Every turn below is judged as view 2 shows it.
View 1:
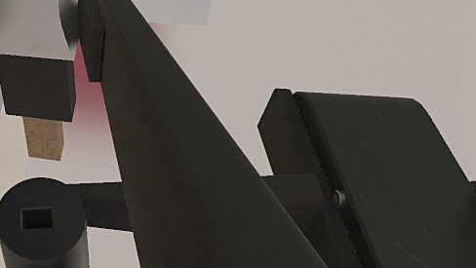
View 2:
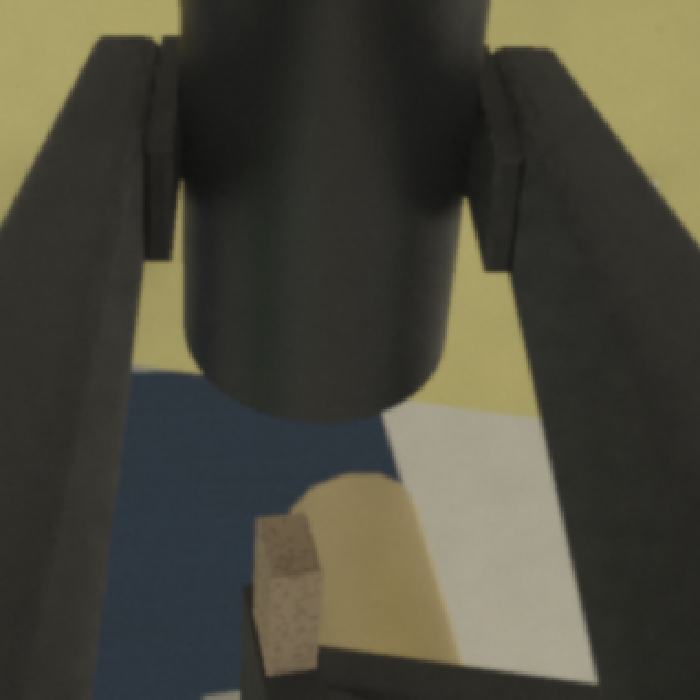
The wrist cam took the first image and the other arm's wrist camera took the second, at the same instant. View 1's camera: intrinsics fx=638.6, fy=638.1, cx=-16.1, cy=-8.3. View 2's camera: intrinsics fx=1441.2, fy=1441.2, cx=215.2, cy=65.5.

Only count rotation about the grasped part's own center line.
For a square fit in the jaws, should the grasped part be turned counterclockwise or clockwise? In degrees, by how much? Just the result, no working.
clockwise, 14°
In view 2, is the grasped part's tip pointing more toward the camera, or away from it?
toward
